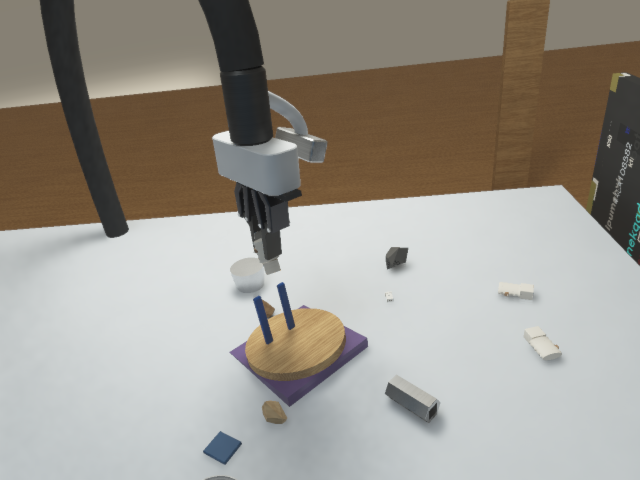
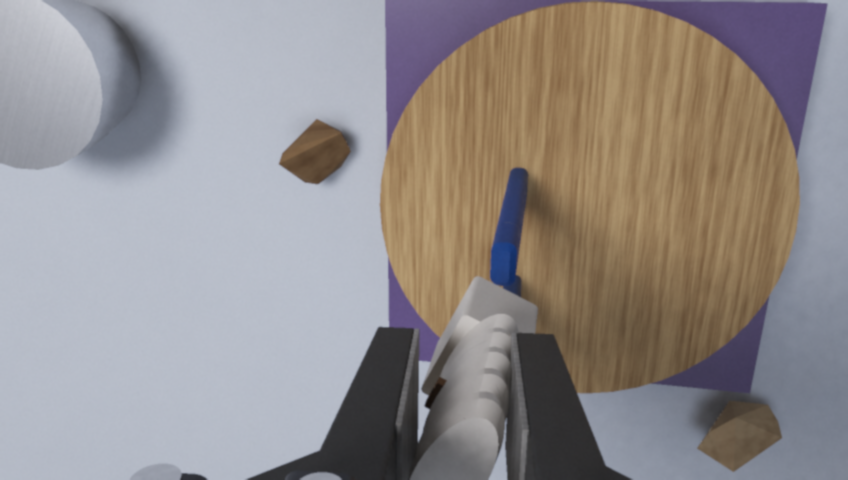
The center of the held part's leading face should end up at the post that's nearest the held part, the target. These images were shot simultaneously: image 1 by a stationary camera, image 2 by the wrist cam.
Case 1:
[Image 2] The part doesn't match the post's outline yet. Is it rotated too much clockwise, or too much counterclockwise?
It's rotated too much clockwise.
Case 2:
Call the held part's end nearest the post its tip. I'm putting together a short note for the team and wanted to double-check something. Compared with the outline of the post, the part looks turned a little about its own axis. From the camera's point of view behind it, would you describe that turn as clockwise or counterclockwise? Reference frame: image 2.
Clockwise
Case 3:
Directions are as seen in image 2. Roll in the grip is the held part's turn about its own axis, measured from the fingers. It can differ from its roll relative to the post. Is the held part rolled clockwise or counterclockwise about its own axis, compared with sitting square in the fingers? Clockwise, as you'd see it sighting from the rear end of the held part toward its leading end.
clockwise
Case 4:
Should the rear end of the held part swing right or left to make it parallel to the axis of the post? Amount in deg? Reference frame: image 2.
1° right
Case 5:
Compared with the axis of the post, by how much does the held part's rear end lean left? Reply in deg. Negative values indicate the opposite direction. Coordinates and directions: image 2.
1
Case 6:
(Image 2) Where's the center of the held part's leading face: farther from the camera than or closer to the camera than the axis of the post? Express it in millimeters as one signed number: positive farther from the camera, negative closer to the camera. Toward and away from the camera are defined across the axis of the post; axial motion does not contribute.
4.2
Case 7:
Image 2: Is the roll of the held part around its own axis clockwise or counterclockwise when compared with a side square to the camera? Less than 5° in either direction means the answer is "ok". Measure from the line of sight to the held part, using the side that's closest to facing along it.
clockwise
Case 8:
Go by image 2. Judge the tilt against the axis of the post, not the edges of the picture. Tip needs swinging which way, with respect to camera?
Away from the camera.
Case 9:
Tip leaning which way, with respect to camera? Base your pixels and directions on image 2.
Toward the camera.
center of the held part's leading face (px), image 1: [273, 270]
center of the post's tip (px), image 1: [280, 283]
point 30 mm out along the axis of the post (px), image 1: [274, 260]
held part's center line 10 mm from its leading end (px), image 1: [270, 263]
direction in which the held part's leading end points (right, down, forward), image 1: [0.22, 0.88, 0.43]
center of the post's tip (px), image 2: [502, 266]
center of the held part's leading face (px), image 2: [486, 326]
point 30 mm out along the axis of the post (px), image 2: [489, 336]
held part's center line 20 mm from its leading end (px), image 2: [470, 389]
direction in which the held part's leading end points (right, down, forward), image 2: [0.20, -0.37, 0.91]
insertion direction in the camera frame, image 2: [0.18, -0.35, 0.92]
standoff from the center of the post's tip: 18.8 mm
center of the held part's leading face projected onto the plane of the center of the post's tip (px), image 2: [494, 284]
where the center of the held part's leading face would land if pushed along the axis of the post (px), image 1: [276, 284]
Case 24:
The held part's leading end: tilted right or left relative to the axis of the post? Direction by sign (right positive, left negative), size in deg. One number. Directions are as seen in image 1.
2
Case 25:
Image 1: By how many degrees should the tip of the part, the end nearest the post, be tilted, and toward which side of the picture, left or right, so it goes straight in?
2° to the left
